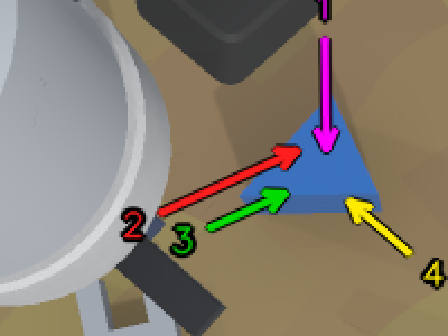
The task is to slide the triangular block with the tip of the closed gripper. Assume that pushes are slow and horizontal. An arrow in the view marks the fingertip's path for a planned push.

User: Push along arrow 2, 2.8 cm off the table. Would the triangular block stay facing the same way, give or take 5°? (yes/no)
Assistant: yes
